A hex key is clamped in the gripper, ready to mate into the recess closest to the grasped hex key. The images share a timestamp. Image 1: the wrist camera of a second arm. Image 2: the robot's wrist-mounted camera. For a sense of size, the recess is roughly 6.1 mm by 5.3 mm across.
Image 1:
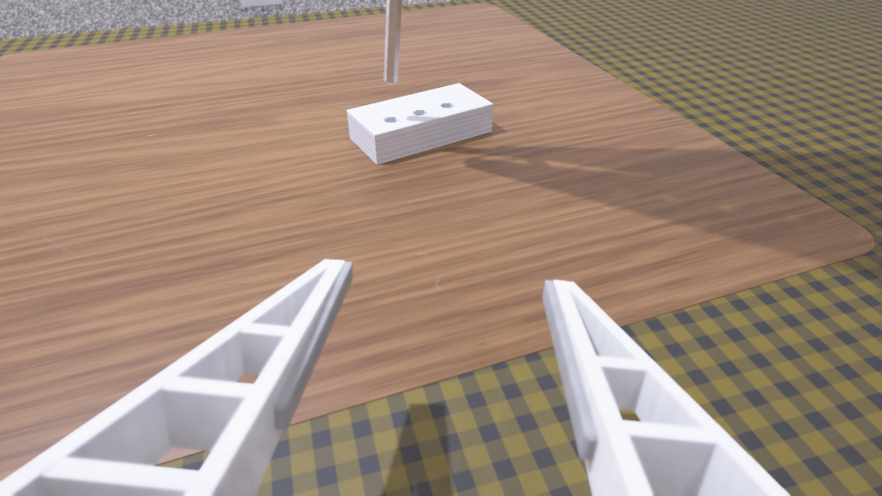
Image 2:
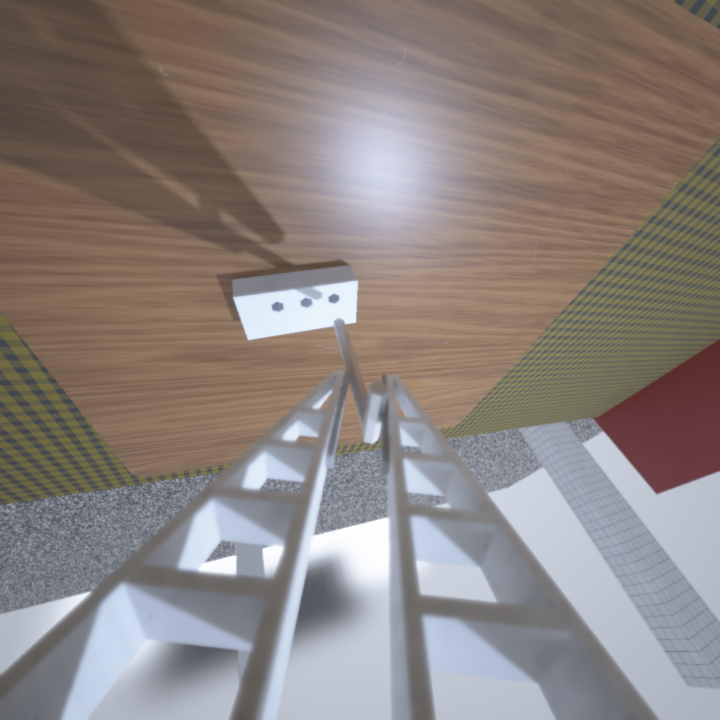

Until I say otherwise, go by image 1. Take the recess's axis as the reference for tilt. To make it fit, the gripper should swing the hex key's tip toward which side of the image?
Right

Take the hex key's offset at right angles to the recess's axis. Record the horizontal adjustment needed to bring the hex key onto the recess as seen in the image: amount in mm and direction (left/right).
0.8 mm left

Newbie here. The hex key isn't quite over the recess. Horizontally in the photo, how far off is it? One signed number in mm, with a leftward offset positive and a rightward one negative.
-0.8 mm

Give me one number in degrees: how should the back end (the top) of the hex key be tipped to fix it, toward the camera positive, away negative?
-5°

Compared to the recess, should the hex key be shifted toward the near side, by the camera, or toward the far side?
Toward the near side, 1.3 mm.

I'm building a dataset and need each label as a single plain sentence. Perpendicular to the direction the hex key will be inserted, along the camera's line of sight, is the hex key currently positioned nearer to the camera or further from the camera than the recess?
It is positioned further from the camera.
